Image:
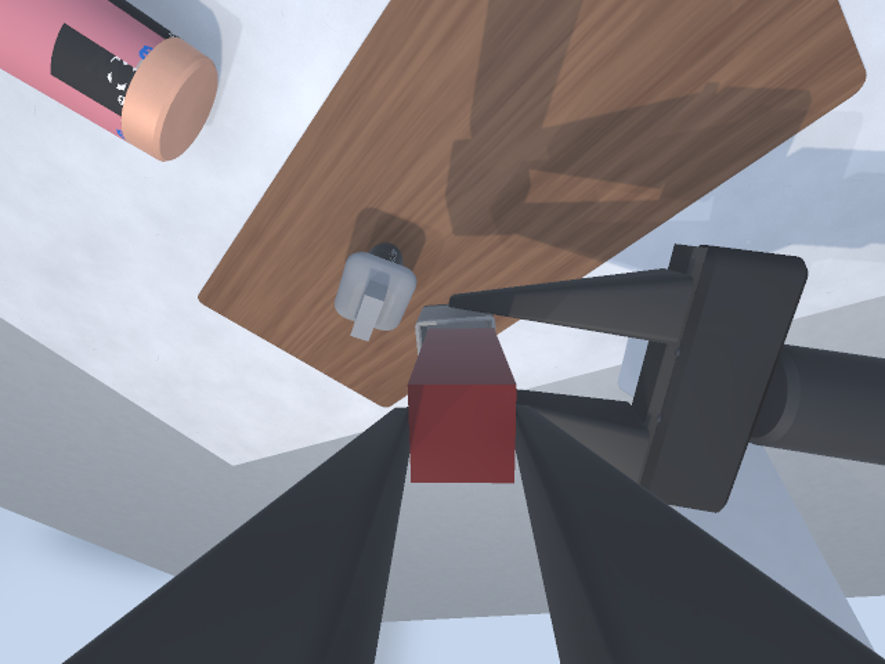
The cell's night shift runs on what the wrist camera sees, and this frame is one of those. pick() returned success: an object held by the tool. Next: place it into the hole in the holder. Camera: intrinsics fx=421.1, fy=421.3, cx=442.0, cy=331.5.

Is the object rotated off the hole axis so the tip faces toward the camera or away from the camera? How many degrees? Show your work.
Tip at [461, 360]
50 mm back along its center line: [461, 400]
If it were straight, that would be at [462, 407]
The difference has a component of 6.4 px toward the camera
At about 2.76 px/mm, that's 6.4 / 2.76 = 2.3 mm
Its rear end leans asin(2.3 / 50) = 3° that way, so its tip points away from the camera
Answer: Away, 3 deg

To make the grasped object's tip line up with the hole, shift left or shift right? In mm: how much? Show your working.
Tip at [461, 360], hole at [457, 357]
Gap along the axis ≈ 12.2 mm
Pushed straight in, it lands at [461, 351]
Its miss has a component of 3.6 px right
Scale that way ≈ 2.09 px/mm
Offset = 3.6 / 2.09 = 1.7 mm
Answer: Left, 1.7 mm

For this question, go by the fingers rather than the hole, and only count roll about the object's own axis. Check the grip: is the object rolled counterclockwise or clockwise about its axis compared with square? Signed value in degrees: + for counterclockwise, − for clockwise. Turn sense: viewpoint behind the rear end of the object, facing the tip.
-1

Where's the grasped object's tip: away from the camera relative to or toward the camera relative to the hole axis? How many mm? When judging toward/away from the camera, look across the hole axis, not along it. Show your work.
Tip at [461, 360], hole at [457, 357]
Gap along the axis ≈ 12.2 mm
Pushed straight in, it lands at [461, 351]
Its miss has a component of 5.3 px toward the camera
Scale that way ≈ 1.99 px/mm
Offset = 5.3 / 1.99 = 2.7 mm
Answer: Toward, 2.7 mm

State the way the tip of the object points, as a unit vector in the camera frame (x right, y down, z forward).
[0.04, -0.21, 0.98]

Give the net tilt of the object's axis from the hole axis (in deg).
3 deg
